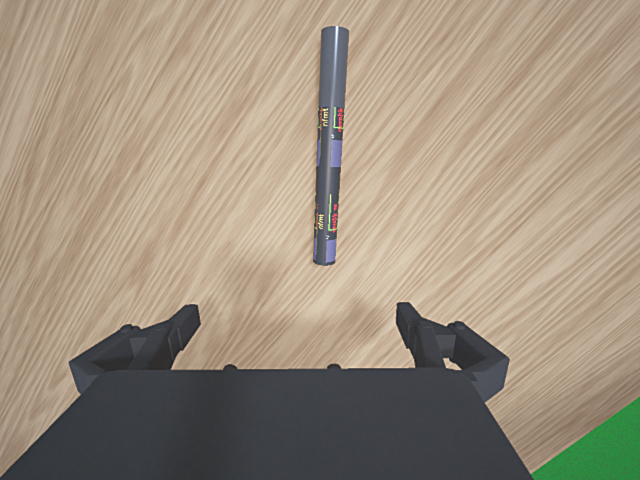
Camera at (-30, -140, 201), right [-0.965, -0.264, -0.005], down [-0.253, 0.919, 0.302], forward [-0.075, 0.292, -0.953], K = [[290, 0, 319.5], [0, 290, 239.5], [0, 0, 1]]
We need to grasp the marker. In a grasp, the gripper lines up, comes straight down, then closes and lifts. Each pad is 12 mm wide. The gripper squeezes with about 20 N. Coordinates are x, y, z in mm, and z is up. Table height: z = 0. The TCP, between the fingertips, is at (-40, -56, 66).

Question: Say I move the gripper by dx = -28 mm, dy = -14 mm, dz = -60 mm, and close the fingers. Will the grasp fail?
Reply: No
